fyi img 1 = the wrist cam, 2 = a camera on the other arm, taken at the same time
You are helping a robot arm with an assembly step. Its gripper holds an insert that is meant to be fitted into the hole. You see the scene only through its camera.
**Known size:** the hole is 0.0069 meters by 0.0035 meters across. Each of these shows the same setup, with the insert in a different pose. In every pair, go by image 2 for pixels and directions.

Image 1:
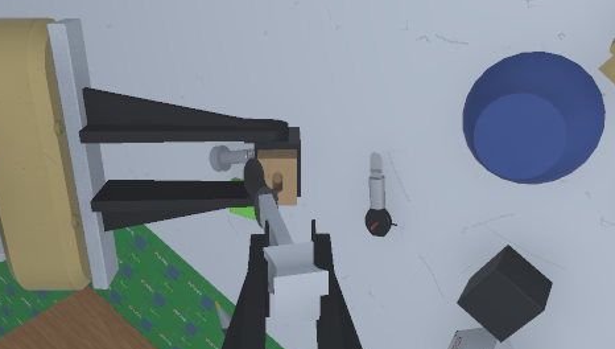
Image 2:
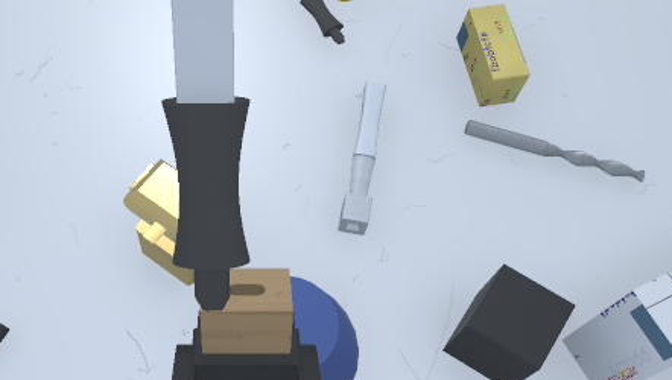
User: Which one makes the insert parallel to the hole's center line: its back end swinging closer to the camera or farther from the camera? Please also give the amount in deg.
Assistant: closer, 10°
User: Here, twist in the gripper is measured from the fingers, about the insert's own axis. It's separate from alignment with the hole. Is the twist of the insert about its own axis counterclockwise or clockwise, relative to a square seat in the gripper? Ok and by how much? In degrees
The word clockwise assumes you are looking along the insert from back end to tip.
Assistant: counterclockwise, 2°
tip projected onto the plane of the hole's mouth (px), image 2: (213, 319)
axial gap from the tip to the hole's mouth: 2 mm

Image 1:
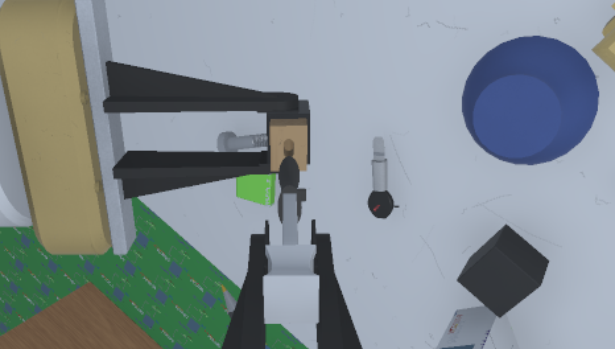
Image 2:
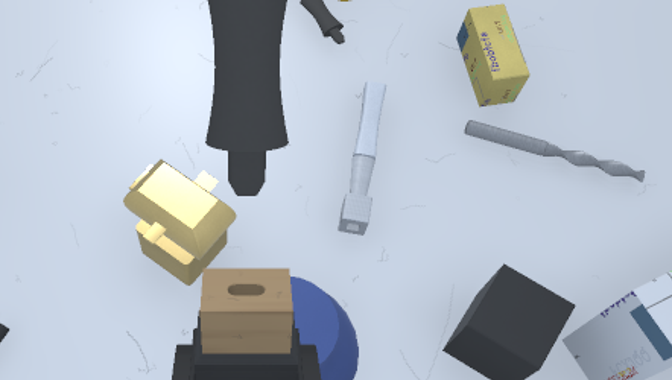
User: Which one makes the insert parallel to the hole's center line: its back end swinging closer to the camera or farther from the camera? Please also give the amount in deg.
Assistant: 0°
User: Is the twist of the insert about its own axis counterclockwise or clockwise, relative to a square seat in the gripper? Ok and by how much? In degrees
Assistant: 0°
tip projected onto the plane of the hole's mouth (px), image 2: (246, 289)
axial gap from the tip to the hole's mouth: 20 mm

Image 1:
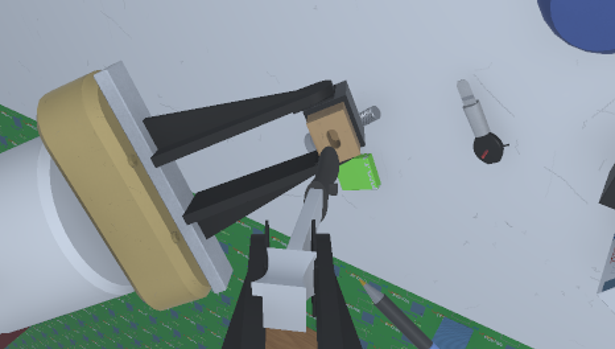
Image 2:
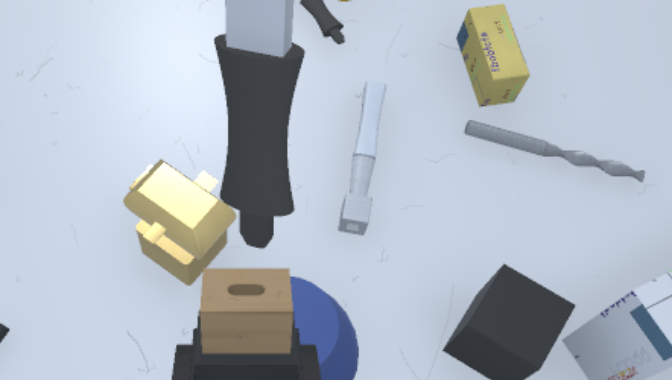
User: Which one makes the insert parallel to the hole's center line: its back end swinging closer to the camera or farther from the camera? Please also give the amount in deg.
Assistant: farther, 7°
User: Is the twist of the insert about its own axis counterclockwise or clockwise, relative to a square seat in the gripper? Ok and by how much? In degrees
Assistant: 0°
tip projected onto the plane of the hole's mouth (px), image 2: (255, 291)
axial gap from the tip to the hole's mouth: 10 mm
